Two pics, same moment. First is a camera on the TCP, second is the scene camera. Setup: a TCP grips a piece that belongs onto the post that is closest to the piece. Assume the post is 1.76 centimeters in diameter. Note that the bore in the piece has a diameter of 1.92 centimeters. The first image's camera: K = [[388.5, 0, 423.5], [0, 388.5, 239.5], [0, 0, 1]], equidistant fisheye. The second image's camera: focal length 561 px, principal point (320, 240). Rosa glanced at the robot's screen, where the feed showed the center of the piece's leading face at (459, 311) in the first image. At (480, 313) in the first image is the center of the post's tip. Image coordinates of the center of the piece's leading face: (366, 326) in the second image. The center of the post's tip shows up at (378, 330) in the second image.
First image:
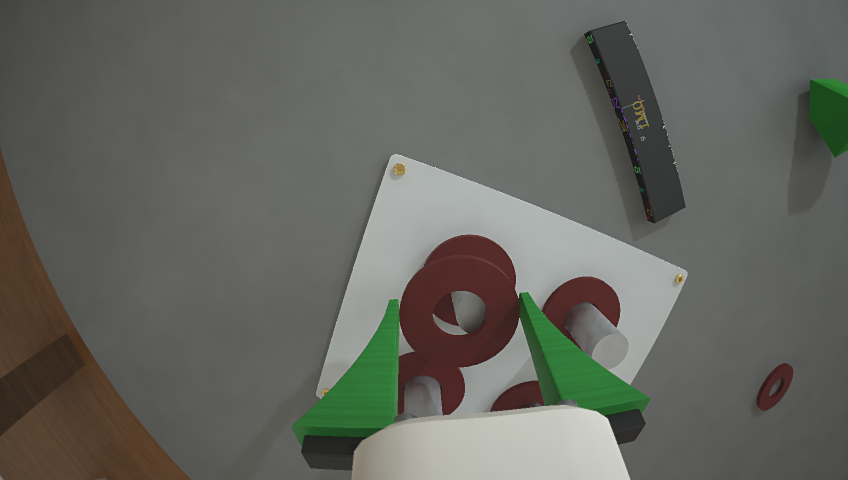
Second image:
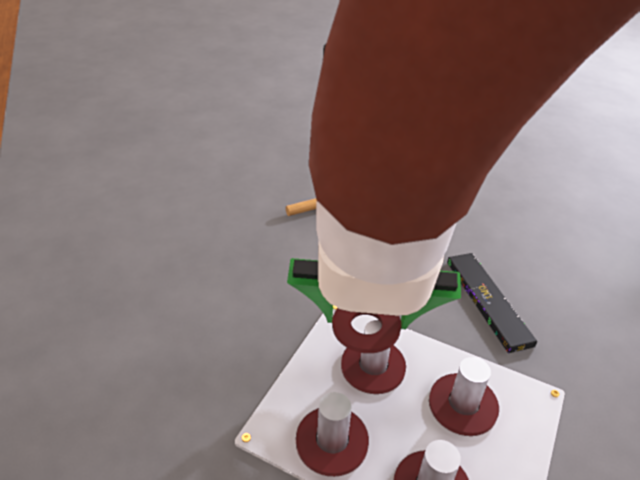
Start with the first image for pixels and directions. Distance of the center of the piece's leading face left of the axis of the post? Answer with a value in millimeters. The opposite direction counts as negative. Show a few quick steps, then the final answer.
Leading end at (459, 311), post at (480, 313)
Gap along the axis ≈ 0.7 mm
Pushed straight on, it lands at (459, 310)
Its miss has a component of 19.1 px left
Scale that way ≈ 2.77 px/mm
Offset = 19.1 / 2.77 = 6.9 mm
Answer: 6.9
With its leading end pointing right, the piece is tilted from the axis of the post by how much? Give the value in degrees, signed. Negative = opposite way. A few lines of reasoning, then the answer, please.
Leading end at (459, 311)
10 mm back along its center line: (461, 323)
If it were straight, that would be at (462, 323)
The difference has a component of 0.7 px left
At about 3.0 px/mm, that's 0.7 / 3.0 = 0.2 mm
Its tail end leans asin(0.2 / 10) = 1° that way, so its leading end points right
Answer: 1
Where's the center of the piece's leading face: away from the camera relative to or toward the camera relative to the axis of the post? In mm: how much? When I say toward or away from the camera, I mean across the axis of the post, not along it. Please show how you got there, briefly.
The first image: leading end at (459, 311), post at (480, 313)
The second image: leading end at (366, 326), post at (378, 330)
Let g be the gap along the axis, d the offset away from the first image's camera, and s the offset to the right in the first image
s ≈ -6.9 mm
In the first image it looks -3.4 mm out along the axis: 0.44 g + 0.9 d + 0.05 s = -3.4
In the second image it looks 1.2 mm out along the axis: 0.66 g - 0.7 d + 0.27 s = 1.2
Solving: g = 0.7 mm, d = -3.7 mm
Answer: toward, 3.7 mm
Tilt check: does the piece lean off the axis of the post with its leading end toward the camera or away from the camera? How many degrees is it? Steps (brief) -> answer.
If it were straight, the piece would be seen about 25° from end-on
It's seen about 25° from end-on
Its tail end leans 25 - 25 = 0°
Answer: 0°
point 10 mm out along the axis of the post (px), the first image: (484, 326)
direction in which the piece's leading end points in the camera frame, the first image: [0.01, -0.24, 0.97]
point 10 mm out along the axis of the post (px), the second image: (380, 319)
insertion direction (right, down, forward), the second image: [-0.03, 0.76, 0.64]
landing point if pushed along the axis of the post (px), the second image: (366, 327)
